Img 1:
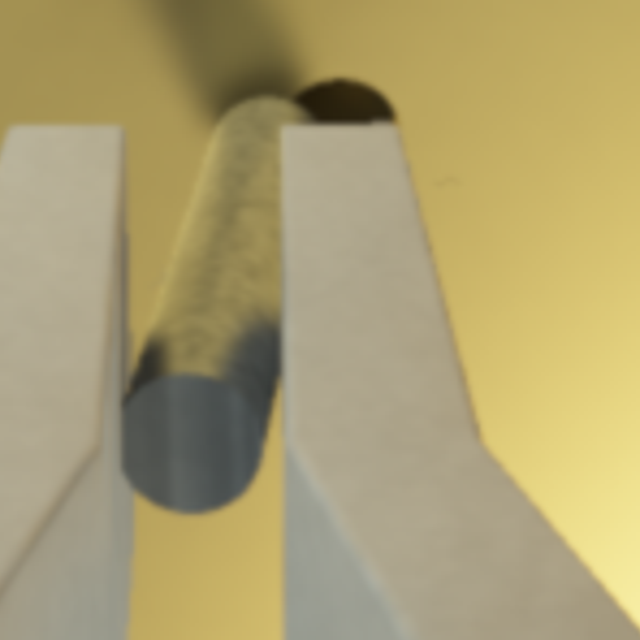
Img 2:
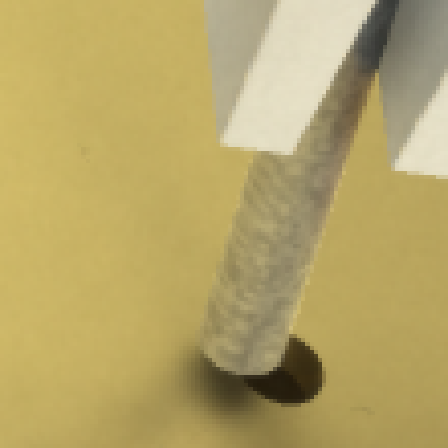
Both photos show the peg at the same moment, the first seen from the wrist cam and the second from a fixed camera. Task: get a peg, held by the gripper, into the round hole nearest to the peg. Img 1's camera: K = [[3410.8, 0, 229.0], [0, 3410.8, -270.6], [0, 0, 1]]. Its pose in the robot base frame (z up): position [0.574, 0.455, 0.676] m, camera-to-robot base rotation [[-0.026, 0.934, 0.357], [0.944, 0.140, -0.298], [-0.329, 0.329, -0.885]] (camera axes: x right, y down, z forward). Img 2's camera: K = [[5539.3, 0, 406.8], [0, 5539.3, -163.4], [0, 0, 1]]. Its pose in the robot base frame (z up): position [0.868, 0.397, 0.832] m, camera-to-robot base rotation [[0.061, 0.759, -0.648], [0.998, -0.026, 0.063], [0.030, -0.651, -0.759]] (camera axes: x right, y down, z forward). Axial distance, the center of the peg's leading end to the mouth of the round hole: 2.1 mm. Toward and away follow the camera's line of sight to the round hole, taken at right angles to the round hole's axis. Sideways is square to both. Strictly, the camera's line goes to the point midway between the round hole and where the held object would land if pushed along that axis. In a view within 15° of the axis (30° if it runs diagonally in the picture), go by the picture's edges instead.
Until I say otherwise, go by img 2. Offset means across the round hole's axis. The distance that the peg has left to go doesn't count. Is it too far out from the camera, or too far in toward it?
Too far in toward the camera, 1.8 mm.
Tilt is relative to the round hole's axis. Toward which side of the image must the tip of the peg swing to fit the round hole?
Left
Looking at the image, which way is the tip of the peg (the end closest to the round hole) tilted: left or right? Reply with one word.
right
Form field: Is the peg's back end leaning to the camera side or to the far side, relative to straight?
The back end leans 5.5° to the far side.
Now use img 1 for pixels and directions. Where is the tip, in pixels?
[269, 154]
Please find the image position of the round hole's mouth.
[339, 133]
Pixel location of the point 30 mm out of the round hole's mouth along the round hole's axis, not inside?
[355, 447]
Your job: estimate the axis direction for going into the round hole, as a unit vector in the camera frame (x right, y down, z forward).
[0.01, -0.33, 0.94]
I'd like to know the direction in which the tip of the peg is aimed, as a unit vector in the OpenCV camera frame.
[0.10, -0.18, 0.98]
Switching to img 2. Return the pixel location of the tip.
[240, 343]
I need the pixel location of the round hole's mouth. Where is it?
[280, 367]
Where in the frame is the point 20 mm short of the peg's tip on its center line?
[311, 123]
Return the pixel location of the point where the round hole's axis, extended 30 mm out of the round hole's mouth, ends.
[438, 93]
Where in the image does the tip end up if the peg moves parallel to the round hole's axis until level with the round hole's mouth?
[230, 361]
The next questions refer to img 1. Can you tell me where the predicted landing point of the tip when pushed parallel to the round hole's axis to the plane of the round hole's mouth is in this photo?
[268, 135]
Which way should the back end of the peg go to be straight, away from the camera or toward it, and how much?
Away from the camera, 9.0 degrees.
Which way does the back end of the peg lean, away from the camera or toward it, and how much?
Toward the camera, 9.0 degrees.
